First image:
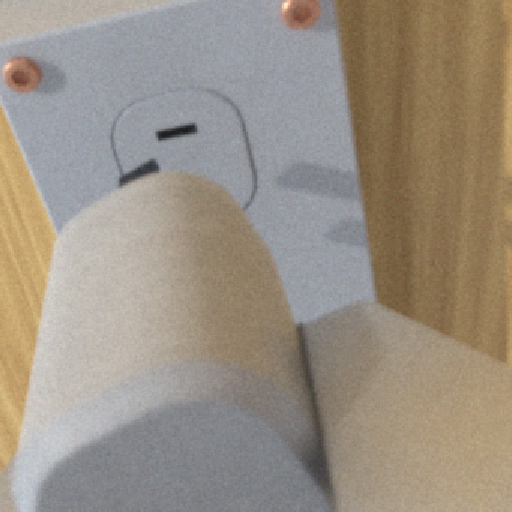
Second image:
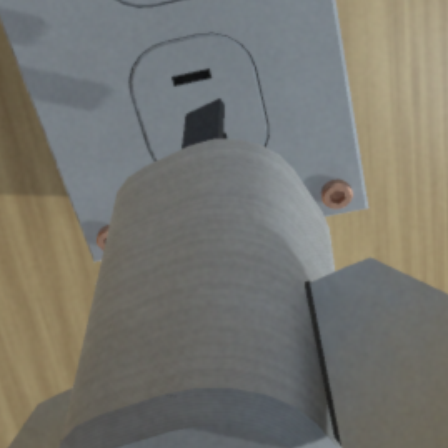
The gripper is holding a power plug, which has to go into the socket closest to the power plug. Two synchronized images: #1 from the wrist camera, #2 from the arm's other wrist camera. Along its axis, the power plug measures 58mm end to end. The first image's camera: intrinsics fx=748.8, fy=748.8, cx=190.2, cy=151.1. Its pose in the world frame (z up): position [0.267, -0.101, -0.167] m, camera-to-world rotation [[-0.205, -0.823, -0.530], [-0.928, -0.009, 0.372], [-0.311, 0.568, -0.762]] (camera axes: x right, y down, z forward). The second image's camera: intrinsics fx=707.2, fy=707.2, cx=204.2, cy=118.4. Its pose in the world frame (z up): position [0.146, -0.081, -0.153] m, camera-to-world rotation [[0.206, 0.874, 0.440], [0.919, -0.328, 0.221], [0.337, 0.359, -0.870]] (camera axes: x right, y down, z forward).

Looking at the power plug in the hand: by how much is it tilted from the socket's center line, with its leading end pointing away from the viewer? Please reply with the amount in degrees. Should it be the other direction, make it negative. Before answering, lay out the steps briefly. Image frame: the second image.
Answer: Leading end at (225, 136)
50 mm back along its center line: (214, 424)
If it were straight, that would be at (240, 380)
The difference has a component of 47.4 px away from the viewer
At about 6.98 px/mm, that's 47.4 / 6.98 = 6.8 mm
Its back end leans asin(6.8 / 50) = 8° that way, so its leading end points toward the viewer
Answer: -8
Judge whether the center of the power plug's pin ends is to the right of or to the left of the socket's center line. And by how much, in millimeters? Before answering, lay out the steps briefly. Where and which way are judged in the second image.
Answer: Leading end at (225, 136), socket at (200, 109)
Gap along the axis ≈ 10.3 mm
Pushed straight in, it lands at (223, 108)
Its miss has a component of 23.4 px to the right
Scale that way ≈ 5.74 px/mm
Offset = 23.4 / 5.74 = 4.1 mm
Answer: Right, 4.1 mm
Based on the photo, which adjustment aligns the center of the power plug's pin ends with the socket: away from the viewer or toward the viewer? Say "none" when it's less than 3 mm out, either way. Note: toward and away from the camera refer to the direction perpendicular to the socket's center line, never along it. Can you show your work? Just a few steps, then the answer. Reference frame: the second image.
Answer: The second image: leading end at (225, 136), socket at (200, 109)
The first image: leading end at (160, 201), socket at (185, 163)
Let g be the gap along the axis, d the offset away from the second image's camera, and s the offset to the right in the second image
s ≈ 4.1 mm
In the second image it looks 4.3 mm out along the axis: 0.45 g + 0.89 d - 0.03 s = 4.3
In the first image it looks 5.8 mm out along the axis: 0.54 g - 0.84 d + 0.01 s = 5.8
Solving: g = 10.3 mm, d = -0.2 mm
Answer: none
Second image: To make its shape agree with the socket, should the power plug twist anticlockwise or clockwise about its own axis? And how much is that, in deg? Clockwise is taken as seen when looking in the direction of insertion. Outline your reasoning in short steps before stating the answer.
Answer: Across its leading end, its midline runs from (208, 144) to (242, 128)
Matched to the socket, that would run from (206, 139) to (244, 133)
So it's rolled about 17° anticlockwise
Answer: Clockwise, 17 degrees
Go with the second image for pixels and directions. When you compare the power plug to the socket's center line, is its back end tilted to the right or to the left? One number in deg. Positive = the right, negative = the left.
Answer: -3
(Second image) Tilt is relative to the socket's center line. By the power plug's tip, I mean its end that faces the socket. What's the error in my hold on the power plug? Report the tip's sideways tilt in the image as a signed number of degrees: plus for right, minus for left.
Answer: 3°
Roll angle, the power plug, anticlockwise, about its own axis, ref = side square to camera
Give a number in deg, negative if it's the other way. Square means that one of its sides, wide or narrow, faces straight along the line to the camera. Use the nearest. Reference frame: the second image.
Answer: +32
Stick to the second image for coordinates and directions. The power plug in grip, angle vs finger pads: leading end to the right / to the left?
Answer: Right
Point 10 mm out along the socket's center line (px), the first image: (186, 198)
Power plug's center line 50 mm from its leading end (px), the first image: (181, 446)
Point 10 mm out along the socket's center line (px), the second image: (200, 137)
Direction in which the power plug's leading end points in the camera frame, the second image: [0.05, -0.58, 0.82]
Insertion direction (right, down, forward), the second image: [0.00, -0.46, 0.89]
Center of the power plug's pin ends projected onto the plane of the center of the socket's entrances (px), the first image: (161, 165)
